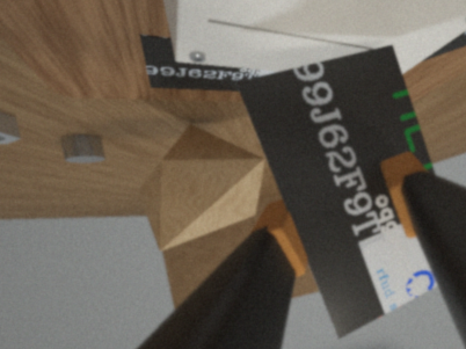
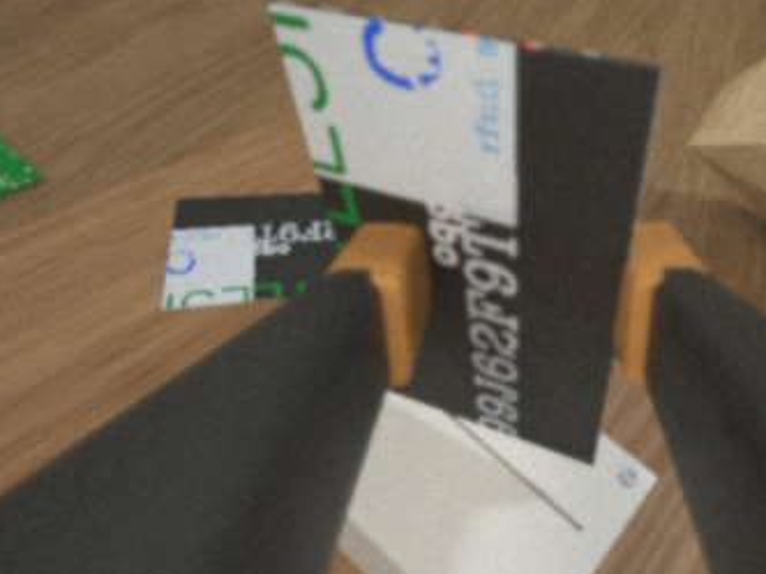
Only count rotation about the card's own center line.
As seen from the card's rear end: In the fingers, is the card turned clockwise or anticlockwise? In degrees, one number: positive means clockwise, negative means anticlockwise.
23
